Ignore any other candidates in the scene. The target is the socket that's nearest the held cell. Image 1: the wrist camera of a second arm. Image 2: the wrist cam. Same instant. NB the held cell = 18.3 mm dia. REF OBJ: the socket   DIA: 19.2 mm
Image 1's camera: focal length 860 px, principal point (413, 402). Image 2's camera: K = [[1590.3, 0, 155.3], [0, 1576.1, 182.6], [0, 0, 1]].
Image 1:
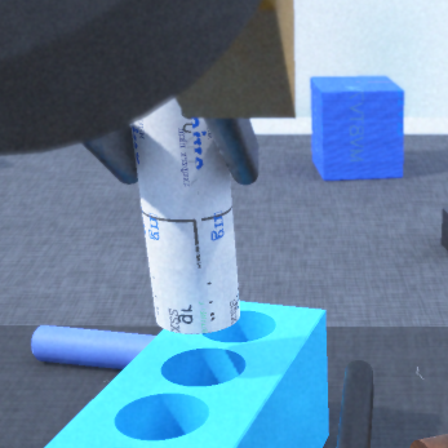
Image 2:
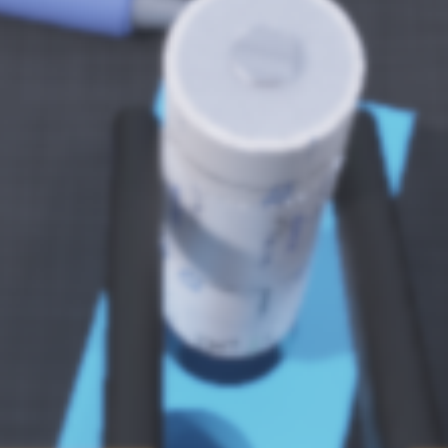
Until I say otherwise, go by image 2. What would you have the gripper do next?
It's lined up and straight, so slide it straight in.
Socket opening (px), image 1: (203, 366)
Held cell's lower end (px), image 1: (198, 317)
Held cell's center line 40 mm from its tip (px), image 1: (180, 135)
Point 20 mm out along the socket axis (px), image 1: (195, 285)
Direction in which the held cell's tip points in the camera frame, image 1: [-0.03, 0.86, 0.50]
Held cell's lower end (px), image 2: (231, 289)
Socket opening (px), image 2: (227, 321)
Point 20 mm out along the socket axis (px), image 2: (233, 271)
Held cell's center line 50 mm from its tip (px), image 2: (254, 128)
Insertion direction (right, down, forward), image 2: [0.00, 0.39, 0.92]
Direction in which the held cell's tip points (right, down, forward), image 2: [0.00, 0.39, 0.92]
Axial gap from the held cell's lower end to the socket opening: 12.2 mm
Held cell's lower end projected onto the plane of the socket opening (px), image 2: (227, 319)
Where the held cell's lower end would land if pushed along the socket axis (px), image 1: (203, 366)
